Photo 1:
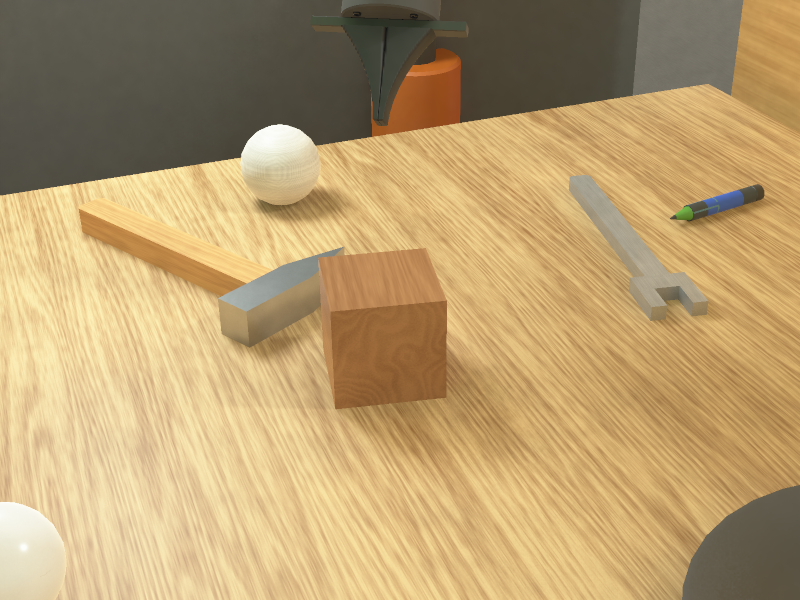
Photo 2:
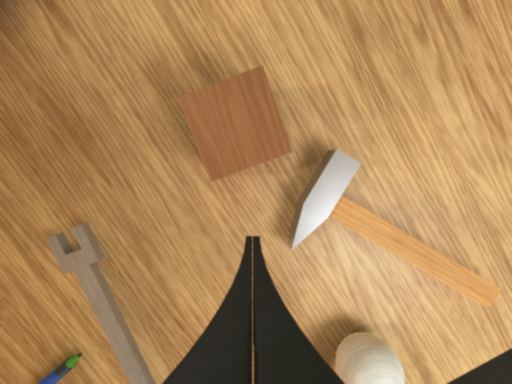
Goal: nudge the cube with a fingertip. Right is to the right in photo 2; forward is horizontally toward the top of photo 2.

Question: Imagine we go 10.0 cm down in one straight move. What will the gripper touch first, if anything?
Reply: Nothing
